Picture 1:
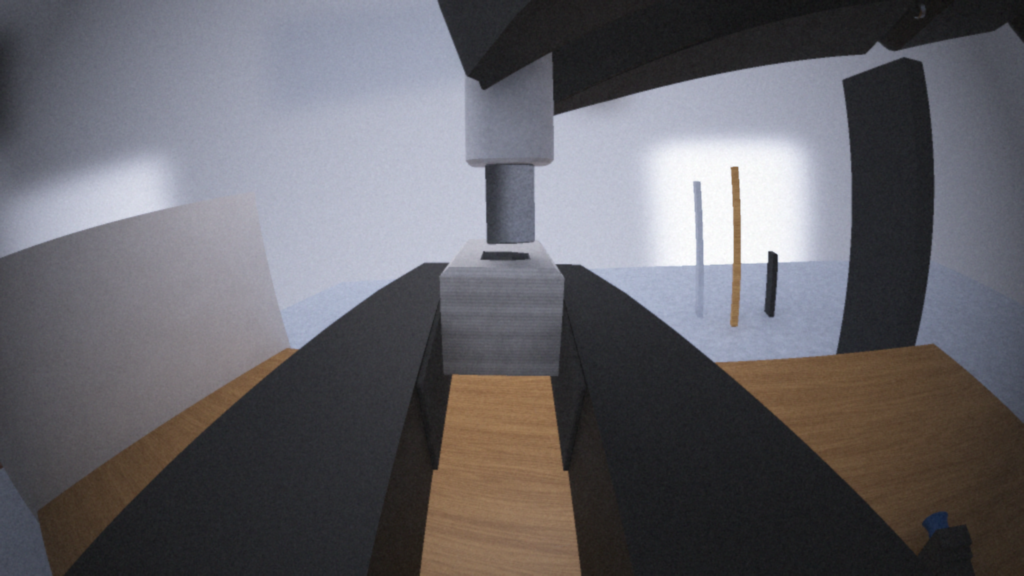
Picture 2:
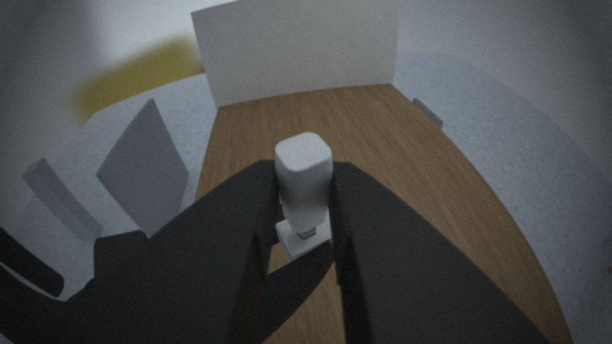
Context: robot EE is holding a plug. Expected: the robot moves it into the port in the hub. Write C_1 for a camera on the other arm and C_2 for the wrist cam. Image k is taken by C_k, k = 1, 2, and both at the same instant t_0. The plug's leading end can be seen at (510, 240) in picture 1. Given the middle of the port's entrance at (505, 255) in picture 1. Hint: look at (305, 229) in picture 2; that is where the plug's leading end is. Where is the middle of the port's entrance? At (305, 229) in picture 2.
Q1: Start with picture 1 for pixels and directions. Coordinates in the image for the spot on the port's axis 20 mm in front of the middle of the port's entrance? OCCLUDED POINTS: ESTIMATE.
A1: (507, 131)
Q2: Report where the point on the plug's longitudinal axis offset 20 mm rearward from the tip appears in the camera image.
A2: (508, 115)
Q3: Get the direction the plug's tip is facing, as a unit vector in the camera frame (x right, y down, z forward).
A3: [0.01, 0.96, 0.26]
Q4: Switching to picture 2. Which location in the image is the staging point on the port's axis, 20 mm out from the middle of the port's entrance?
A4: (306, 206)
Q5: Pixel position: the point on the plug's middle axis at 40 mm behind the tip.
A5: (303, 164)
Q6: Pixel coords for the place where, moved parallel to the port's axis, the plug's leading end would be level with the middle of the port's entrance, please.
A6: (305, 231)
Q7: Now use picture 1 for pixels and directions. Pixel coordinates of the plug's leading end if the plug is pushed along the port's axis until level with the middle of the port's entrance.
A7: (510, 256)
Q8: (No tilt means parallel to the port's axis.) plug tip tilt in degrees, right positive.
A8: 2
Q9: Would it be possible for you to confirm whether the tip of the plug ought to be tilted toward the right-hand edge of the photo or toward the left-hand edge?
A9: It ought to be tilted toward the left-hand edge.
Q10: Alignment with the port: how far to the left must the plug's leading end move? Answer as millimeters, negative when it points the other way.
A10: 0.7
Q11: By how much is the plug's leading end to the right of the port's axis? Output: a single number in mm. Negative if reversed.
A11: 0.7
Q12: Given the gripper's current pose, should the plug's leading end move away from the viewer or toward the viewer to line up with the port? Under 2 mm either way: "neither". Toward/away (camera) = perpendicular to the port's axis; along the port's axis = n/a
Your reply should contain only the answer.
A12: neither
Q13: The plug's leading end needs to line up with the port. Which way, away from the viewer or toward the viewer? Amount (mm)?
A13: Away, 0.5 mm
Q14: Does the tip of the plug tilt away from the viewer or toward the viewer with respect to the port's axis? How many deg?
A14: Away, 1 deg
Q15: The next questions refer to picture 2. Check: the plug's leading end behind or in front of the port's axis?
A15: In front
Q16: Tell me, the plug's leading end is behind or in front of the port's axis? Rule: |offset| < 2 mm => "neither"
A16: neither
